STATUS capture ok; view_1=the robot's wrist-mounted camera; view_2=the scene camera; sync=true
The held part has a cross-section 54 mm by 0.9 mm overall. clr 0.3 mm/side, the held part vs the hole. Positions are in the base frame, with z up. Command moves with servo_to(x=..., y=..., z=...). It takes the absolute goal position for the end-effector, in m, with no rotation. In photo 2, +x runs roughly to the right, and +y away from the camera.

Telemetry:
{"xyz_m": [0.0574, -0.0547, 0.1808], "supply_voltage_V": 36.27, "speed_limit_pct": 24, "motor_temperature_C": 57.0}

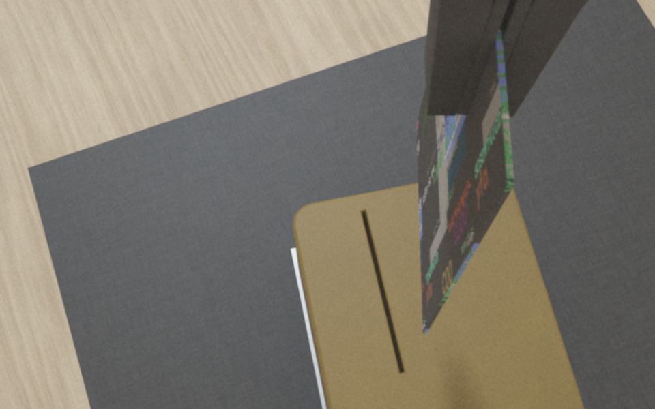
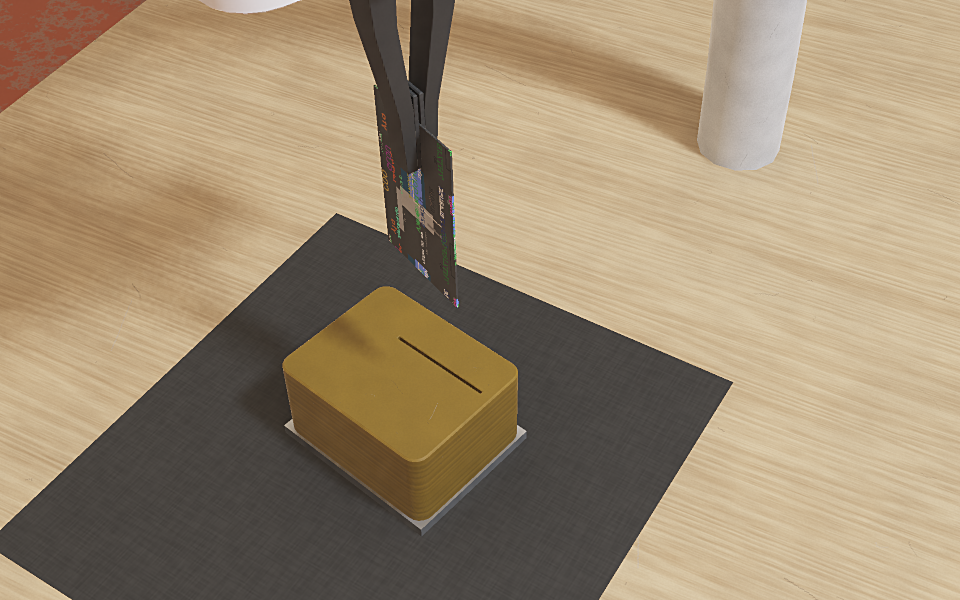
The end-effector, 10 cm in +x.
servo_to(x=0.1574, y=-0.0547, z=0.1808)
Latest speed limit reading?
24%
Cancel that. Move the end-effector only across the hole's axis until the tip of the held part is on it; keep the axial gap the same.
servo_to(x=0.0625, y=-0.0525, z=0.1808)
